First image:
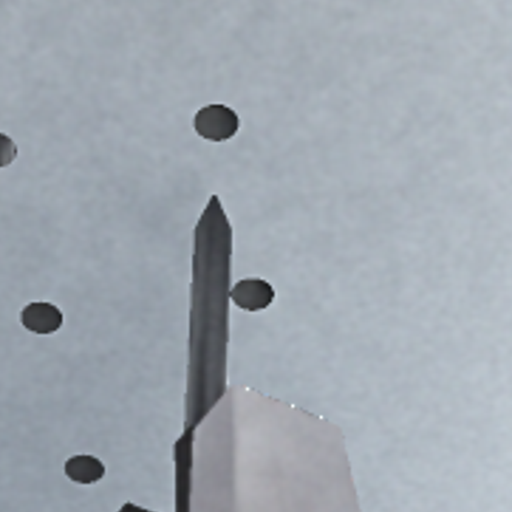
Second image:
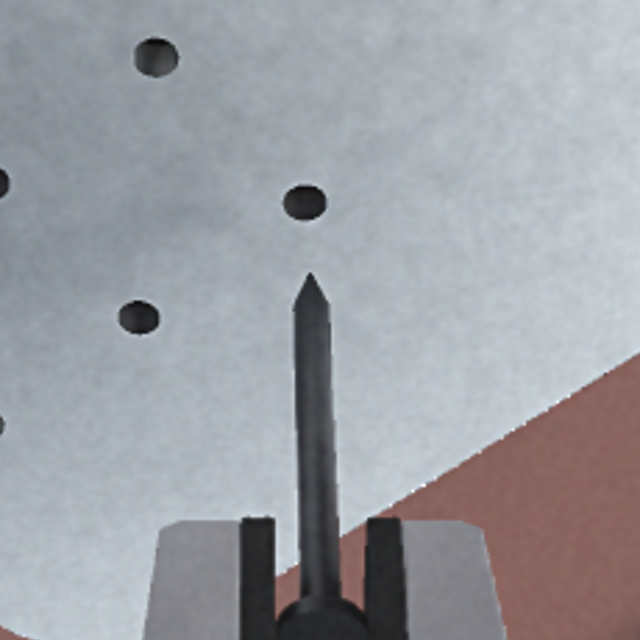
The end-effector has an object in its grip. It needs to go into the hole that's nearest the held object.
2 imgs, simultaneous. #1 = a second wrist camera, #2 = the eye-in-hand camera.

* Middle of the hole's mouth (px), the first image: x=216, y=122
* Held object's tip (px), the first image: x=214, y=196
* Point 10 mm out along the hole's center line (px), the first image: x=211, y=233
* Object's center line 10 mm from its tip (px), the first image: x=209, y=316
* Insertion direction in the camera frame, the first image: [0.05, -0.63, 0.77]
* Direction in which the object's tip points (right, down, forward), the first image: [0.05, -0.63, 0.77]
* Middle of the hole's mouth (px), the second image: x=305, y=203
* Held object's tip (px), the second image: x=310, y=274
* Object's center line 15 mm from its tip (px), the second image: x=316, y=450
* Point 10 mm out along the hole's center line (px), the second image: x=308, y=307
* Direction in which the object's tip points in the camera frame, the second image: [0.00, -0.61, 0.79]
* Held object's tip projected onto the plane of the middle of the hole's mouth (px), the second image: x=307, y=203
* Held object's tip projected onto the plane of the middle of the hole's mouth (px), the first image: x=217, y=121
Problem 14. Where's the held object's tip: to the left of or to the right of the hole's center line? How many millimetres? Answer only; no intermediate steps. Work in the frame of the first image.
0.1 mm right
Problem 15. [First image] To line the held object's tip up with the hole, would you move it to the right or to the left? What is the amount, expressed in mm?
0.1 mm left
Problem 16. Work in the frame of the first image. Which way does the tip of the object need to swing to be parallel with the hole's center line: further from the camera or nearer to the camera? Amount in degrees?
0°
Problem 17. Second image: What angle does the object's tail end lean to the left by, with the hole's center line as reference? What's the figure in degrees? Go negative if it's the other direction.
0
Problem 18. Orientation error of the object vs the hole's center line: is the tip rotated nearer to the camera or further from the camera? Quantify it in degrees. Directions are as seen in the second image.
0°
